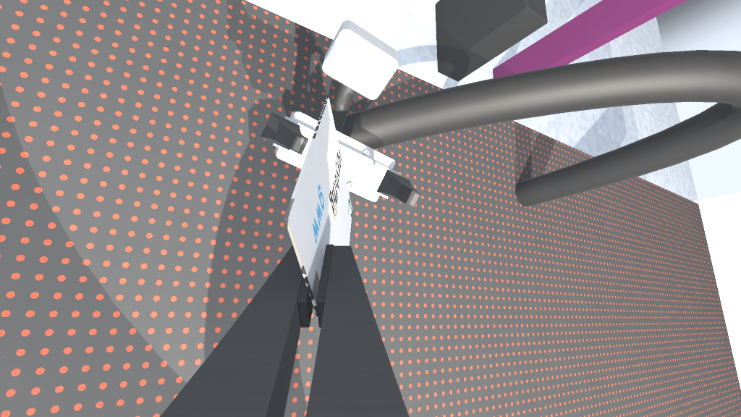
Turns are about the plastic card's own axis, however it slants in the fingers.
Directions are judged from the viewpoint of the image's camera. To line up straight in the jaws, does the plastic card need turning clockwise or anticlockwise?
clockwise
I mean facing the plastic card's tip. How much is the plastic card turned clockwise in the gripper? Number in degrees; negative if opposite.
+9
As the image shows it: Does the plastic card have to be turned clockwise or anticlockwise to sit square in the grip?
clockwise
